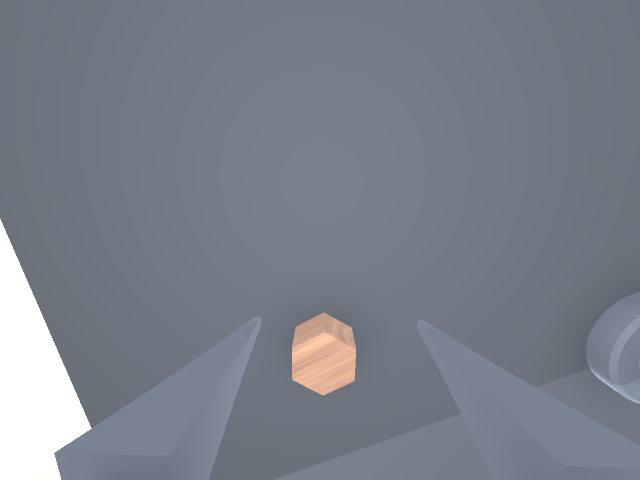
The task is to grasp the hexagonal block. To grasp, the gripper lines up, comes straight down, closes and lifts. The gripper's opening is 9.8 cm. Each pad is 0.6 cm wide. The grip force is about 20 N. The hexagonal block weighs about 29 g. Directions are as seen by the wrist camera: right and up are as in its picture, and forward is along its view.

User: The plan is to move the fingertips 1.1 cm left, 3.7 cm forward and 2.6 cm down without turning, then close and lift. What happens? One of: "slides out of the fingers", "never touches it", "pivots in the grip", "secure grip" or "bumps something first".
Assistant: secure grip
